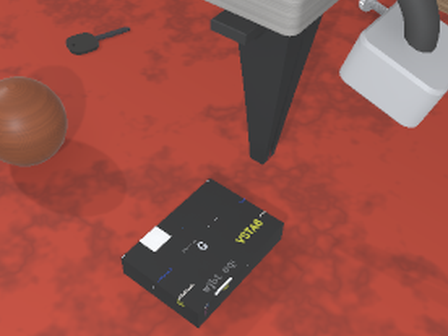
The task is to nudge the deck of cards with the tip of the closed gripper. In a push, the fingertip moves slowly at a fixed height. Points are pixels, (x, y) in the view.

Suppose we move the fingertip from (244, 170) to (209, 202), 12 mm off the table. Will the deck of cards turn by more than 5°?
Yes
